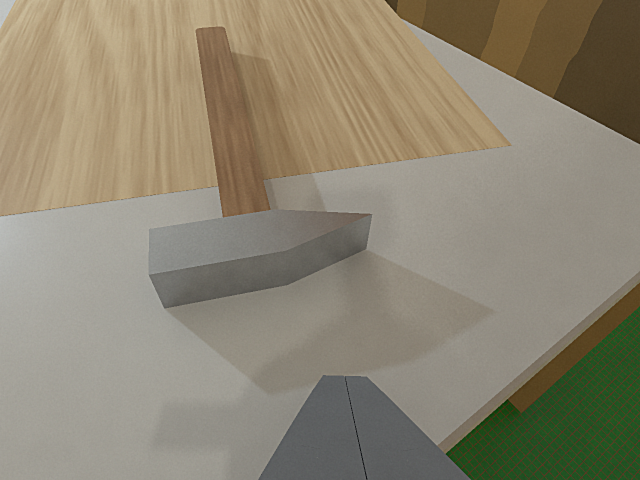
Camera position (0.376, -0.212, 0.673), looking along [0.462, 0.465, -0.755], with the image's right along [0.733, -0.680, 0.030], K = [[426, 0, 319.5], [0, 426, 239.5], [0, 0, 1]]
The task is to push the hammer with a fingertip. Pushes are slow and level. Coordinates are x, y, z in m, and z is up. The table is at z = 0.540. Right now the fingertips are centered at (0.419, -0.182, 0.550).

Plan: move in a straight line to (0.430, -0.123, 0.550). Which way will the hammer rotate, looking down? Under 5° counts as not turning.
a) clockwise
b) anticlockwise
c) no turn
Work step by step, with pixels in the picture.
The push goes from (344, 382) to (254, 249).
In the picture, it goes mostly up.
The center of mass is at (243, 229).
The push's line passes through the center of mass.
Pushing up, through the center of mass, slides it with almost no turn.
Answer: c
